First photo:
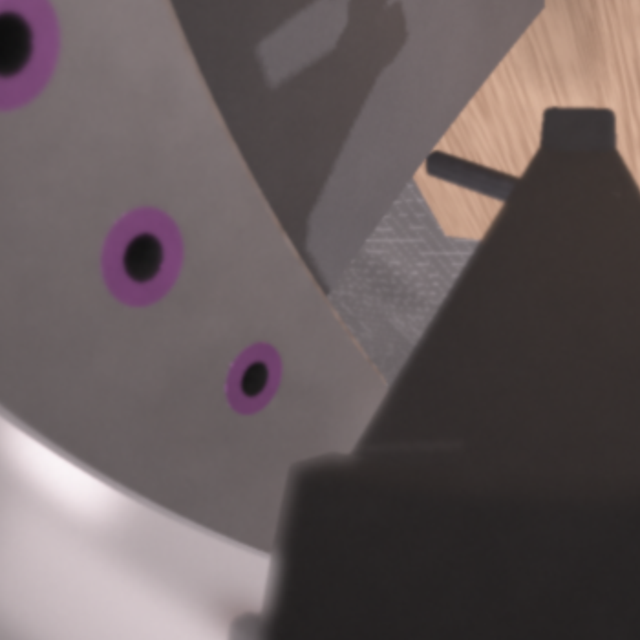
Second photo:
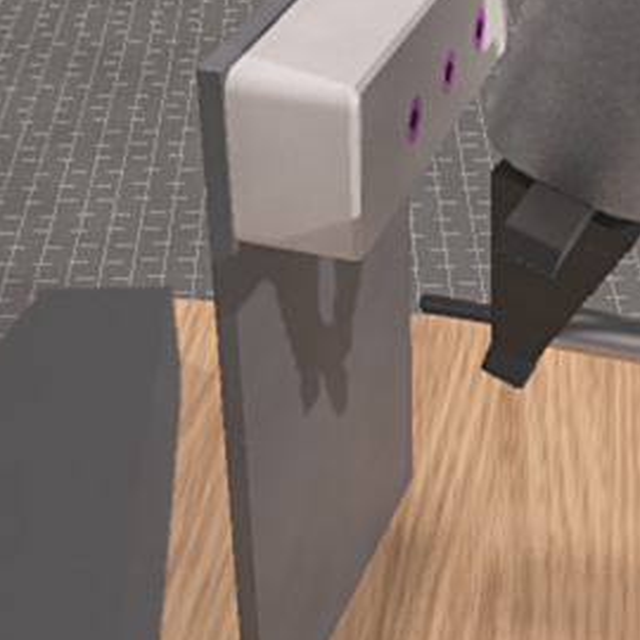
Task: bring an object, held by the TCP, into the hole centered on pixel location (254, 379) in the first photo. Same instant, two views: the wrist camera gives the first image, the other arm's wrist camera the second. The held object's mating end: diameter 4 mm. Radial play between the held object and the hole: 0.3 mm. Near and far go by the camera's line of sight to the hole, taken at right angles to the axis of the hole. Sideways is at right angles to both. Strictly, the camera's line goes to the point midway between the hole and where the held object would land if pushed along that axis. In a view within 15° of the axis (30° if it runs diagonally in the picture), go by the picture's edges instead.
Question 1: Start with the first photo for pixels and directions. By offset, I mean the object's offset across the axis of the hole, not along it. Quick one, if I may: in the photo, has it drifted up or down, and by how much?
Up, 34.1 mm

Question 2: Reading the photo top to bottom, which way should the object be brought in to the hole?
Toward the bottom

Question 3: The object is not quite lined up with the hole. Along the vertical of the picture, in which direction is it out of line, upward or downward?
Upward

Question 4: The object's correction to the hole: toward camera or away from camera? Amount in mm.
Toward camera, 19.9 mm.

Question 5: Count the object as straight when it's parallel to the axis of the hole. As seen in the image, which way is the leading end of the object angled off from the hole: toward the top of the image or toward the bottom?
top

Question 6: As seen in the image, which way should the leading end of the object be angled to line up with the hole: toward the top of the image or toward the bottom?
bottom

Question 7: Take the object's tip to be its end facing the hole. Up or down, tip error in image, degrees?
Up 6°
